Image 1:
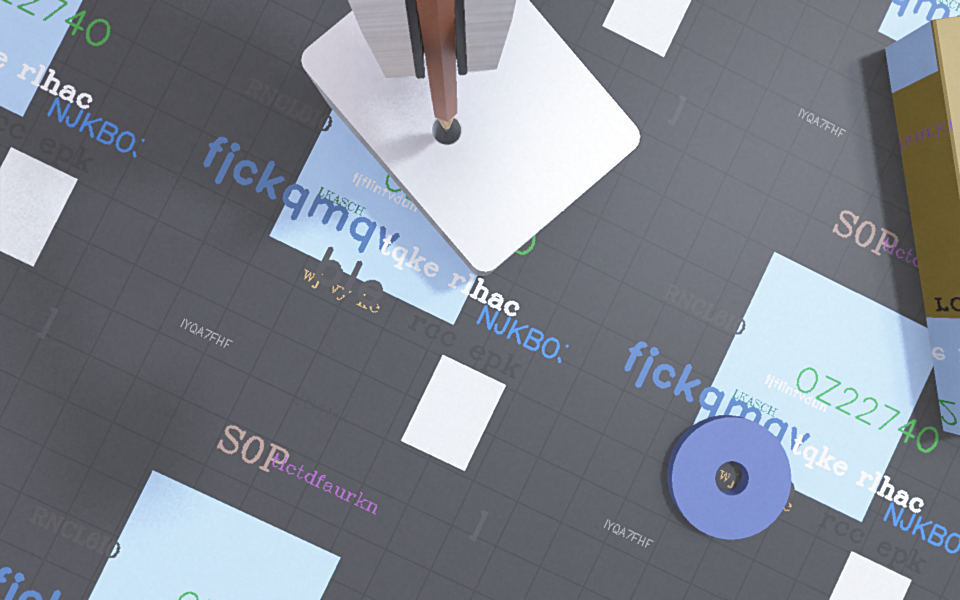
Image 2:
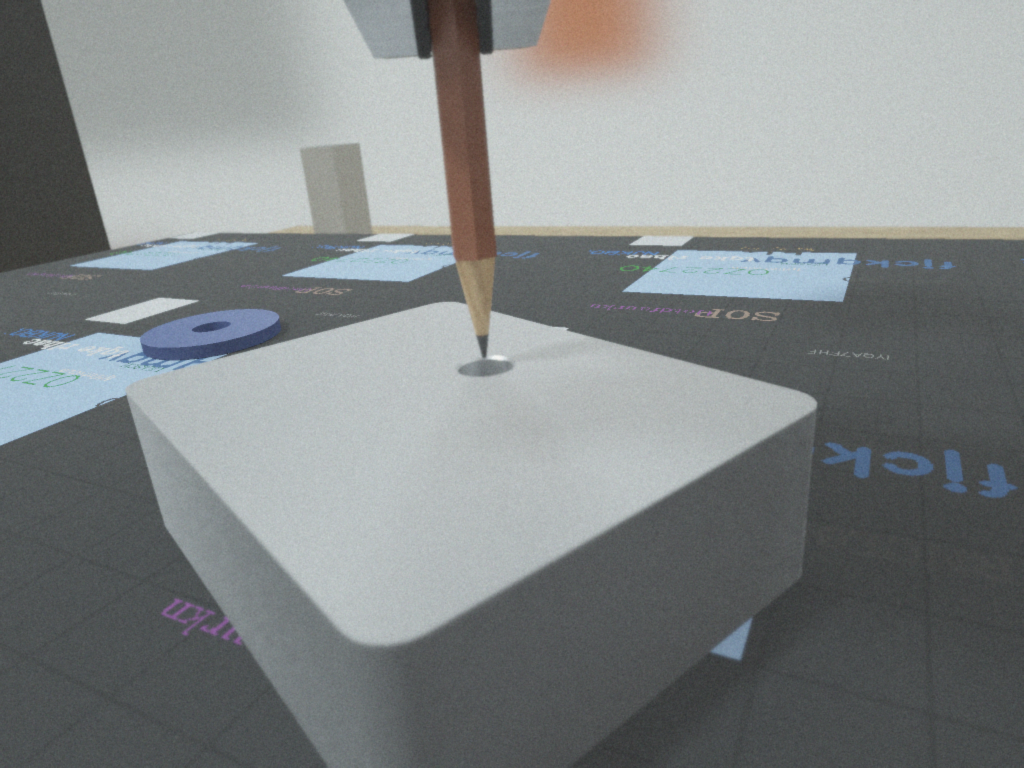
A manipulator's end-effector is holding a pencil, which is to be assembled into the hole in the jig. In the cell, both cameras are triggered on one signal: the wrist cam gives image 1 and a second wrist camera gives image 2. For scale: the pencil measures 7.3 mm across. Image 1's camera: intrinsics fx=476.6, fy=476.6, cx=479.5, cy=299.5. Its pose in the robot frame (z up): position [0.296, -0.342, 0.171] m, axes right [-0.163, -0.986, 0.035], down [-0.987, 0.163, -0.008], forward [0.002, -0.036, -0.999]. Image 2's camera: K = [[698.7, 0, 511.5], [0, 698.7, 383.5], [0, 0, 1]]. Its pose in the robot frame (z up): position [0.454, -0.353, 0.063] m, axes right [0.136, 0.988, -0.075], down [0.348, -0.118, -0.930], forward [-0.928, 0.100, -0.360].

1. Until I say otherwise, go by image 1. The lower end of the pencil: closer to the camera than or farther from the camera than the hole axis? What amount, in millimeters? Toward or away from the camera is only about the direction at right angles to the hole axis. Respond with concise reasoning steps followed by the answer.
Image 1: bottom at (447, 130), hole at (446, 129)
Image 2: bottom at (484, 357), hole at (485, 366)
Let g be the gap along the axis, d the offset away from image 1's camera, and s the offset to the right in image 1
s ≈ 0.1 mm
In image 1 it looks -0.3 mm out along the axis: 0.35 g + 0.94 d = -0.3
In image 2 it looks 1.3 mm out along the axis: 0.94 g - 0.33 d = 1.3
Solving: g = 1.1 mm, d = -0.7 mm
Final answer: Closer, 0.7 mm
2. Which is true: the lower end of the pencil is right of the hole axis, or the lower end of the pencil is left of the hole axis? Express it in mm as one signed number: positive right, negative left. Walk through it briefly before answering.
Bottom at (447, 130), hole at (446, 129)
Gap along the axis ≈ 1.2 mm
Pushed straight in, it lands at (447, 132)
Its miss has a component of 0.3 px right
Scale that way ≈ 3.28 px/mm
Offset = 0.3 / 3.28 = 0.1 mm
Final answer: +0.1
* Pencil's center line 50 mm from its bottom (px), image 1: (438, 39)
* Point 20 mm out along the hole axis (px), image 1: (443, 101)
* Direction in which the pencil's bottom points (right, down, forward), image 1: [-0.03, 0.01, 1.00]
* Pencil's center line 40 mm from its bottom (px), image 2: (458, 86)
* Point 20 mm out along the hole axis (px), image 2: (473, 240)
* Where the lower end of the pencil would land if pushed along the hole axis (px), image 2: (485, 364)
